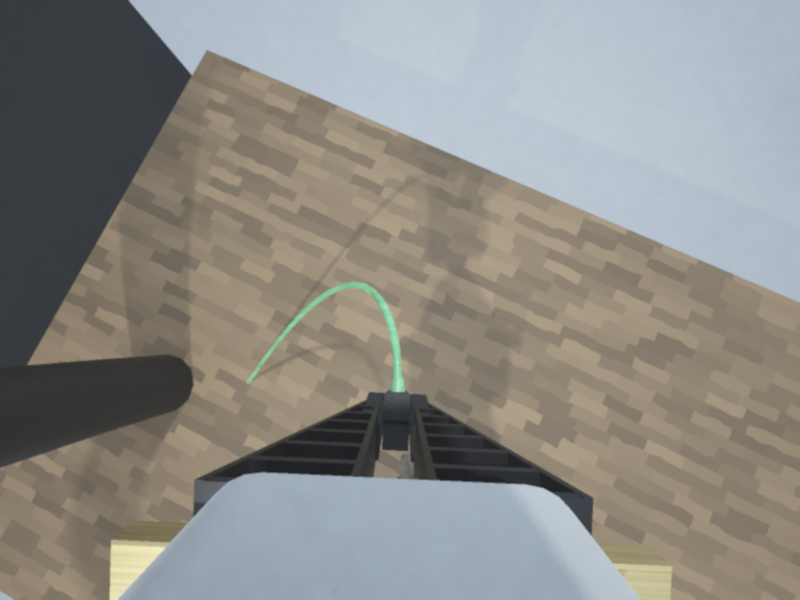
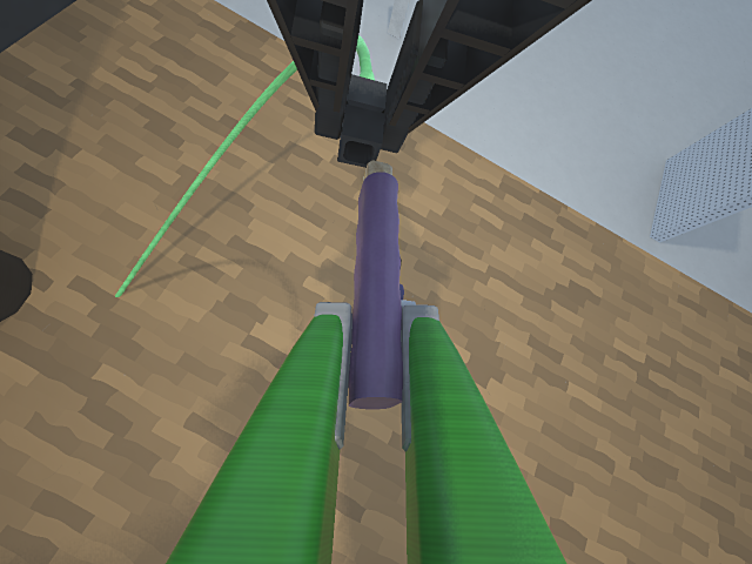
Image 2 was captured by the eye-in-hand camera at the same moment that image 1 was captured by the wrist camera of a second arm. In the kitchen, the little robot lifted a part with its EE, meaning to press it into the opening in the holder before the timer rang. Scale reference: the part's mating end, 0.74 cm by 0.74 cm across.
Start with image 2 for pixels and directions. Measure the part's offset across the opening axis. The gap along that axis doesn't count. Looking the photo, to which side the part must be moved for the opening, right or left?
Left

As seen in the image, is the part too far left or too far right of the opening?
Too far right

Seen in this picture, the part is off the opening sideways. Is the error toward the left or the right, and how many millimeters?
Toward the right, 6.0 mm

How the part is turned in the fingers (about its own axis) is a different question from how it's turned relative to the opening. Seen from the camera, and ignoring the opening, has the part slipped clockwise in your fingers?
Yes

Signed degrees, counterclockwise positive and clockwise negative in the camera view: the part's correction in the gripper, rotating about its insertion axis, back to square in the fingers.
14°

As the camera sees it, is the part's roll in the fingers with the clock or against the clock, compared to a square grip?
with the clock

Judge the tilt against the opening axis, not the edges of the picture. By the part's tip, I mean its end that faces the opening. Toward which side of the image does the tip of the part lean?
Left

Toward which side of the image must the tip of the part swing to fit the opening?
Right

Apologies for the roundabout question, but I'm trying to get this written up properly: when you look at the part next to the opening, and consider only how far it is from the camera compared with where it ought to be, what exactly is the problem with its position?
It's too far from the camera

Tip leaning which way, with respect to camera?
Away from the camera.

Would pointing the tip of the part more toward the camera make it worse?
No

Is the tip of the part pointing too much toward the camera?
No
